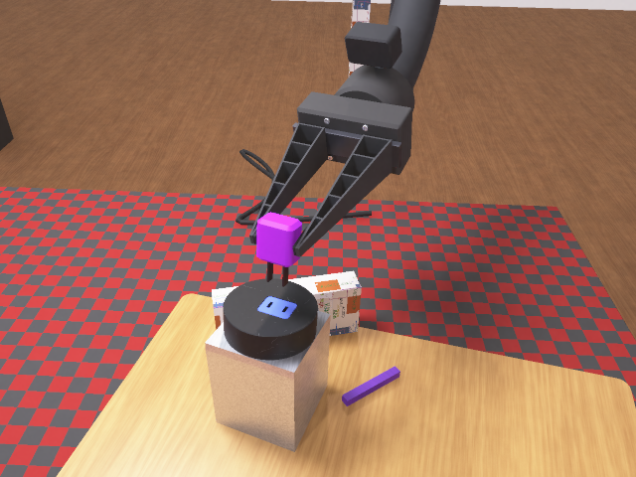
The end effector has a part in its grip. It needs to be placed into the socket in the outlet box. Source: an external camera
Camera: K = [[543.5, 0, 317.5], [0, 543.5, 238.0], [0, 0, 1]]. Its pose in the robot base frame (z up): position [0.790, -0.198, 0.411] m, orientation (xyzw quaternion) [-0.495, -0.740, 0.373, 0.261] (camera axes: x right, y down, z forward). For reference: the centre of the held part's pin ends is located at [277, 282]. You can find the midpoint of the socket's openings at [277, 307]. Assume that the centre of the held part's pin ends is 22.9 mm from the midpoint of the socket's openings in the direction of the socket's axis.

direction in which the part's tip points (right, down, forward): [-0.07, 0.90, 0.43]
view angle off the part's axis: 59°
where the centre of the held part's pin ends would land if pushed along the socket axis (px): [276, 307]
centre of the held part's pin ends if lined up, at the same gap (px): [278, 281]
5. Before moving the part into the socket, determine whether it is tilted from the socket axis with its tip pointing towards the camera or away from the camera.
towards
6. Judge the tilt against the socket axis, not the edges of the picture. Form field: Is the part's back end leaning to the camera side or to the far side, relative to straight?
The back end leans 5° to the far side.
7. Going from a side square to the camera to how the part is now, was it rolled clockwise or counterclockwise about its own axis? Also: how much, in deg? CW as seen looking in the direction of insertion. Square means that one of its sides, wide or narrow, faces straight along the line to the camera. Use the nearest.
clockwise, 28°
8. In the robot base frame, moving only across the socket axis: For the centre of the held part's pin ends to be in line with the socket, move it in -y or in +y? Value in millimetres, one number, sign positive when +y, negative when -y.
0.0
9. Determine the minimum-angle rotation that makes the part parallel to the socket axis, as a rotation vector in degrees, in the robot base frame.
[-1, 4, 0]
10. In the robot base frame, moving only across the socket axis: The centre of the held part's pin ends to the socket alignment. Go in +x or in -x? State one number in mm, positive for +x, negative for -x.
-1.2
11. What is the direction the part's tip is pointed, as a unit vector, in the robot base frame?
[0.18, 0.02, -0.98]
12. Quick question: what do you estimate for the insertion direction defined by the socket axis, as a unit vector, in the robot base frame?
[0.10, 0.00, -0.99]
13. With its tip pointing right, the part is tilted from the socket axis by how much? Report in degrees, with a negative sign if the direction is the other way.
-1
